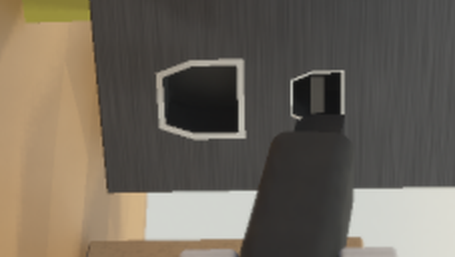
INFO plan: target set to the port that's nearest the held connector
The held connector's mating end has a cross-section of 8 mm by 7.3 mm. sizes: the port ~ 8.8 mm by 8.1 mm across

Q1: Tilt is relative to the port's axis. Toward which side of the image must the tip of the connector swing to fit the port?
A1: Left
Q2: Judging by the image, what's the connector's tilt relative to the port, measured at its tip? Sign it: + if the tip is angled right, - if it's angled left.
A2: 7°
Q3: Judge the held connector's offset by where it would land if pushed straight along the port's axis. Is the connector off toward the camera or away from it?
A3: toward
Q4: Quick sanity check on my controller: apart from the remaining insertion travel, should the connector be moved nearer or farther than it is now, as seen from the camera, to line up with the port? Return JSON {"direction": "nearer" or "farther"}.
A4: {"direction": "farther"}
